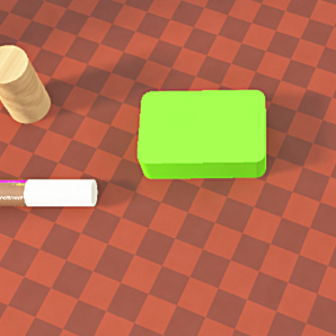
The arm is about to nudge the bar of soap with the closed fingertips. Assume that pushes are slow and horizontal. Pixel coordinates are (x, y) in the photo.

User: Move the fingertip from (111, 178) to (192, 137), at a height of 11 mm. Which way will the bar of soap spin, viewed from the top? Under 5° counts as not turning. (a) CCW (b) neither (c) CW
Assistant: b
